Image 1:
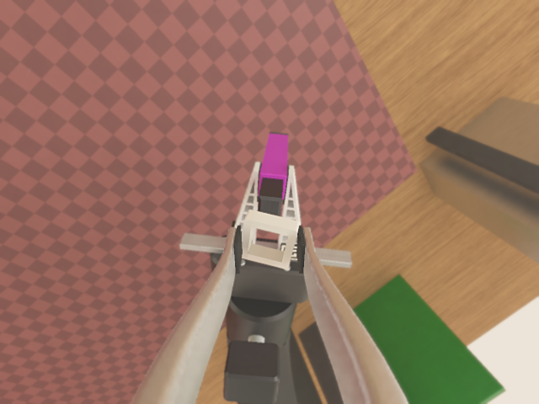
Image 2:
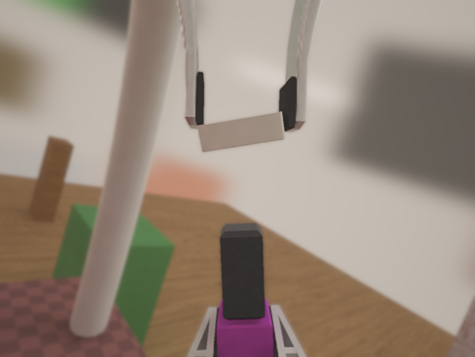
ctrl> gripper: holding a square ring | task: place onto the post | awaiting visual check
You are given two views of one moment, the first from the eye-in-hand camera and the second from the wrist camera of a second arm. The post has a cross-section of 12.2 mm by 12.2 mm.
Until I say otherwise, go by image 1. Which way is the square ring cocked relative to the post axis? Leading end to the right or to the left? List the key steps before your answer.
Leading end at (270, 234)
10 mm back along its center line: (265, 249)
If it were straight, that would be at (268, 248)
The difference has a component of 3.0 px to the left
At about 2.43 px/mm, that's 3.0 / 2.43 = 1.2 mm
Its rear end leans asin(1.2 / 10) = 7° that way, so its leading end points to the right
Answer: Right
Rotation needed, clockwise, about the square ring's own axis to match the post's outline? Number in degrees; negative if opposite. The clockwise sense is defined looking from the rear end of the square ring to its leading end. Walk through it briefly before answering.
Across its leading end, its midline runs from (245, 228) to (294, 240)
Matched to the post, that would run from (245, 230) to (295, 239)
So it's rolled about 4° clockwise
Answer: -4
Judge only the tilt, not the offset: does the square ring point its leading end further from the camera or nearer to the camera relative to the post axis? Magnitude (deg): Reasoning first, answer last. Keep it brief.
If it were straight, the square ring would be seen about 35° from end-on
It's seen about 41° from end-on
Its rear end leans 41 - 35 = 6° further from the camera, so its leading end points nearer to the camera
Answer: Nearer, 6°
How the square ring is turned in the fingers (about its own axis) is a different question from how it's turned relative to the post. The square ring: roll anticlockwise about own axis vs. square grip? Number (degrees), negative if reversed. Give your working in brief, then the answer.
Across its leading end, its midline runs from (245, 228) to (294, 240)
Square in the fingers, that would run from (245, 231) to (295, 237)
So it's rolled about 8° clockwise
Answer: -8
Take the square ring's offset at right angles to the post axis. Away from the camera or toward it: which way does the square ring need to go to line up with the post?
away
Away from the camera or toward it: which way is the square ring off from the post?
toward
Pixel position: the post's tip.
(269, 208)
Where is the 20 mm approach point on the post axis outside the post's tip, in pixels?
(266, 230)
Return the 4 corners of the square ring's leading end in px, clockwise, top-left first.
(248, 208), (299, 220), (290, 258), (243, 246)
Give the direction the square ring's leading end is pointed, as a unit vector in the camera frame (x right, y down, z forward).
[0.20, -0.54, 0.82]
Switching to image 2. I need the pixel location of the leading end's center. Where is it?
(244, 143)
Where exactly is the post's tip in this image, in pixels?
(240, 226)
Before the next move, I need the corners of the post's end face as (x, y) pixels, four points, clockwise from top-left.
(226, 223), (255, 222), (257, 230), (224, 231)
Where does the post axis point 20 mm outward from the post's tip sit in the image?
(238, 159)
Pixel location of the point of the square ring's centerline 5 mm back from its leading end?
(241, 126)
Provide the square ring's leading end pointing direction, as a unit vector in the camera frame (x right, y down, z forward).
[0.16, 0.97, 0.18]
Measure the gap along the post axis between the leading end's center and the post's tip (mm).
24.7 mm
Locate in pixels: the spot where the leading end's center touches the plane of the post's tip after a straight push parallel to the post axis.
(247, 225)
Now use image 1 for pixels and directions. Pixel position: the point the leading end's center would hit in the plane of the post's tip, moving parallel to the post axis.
(273, 207)
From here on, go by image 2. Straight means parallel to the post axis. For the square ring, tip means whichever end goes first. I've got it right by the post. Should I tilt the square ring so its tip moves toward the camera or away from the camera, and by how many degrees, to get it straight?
Tip toward the camera, 6°
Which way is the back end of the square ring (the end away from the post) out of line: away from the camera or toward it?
Toward it
